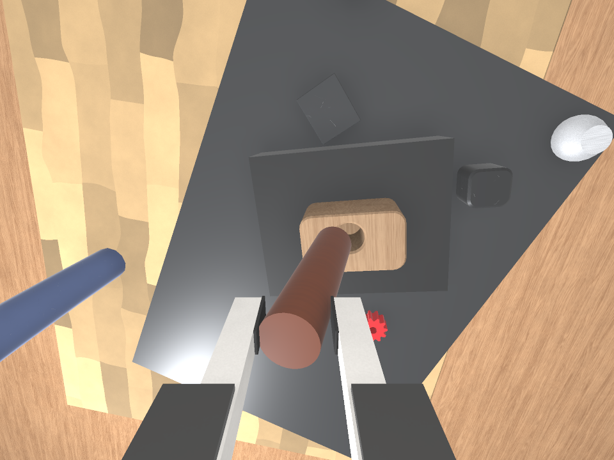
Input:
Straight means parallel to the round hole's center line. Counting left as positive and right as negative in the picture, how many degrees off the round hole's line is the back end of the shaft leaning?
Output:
7°
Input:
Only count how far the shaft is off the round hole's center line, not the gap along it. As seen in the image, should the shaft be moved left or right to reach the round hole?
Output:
Right
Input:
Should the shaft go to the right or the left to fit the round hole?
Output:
It should go to the right.
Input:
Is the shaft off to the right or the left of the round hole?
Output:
It's off to the left.
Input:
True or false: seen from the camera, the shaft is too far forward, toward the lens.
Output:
True
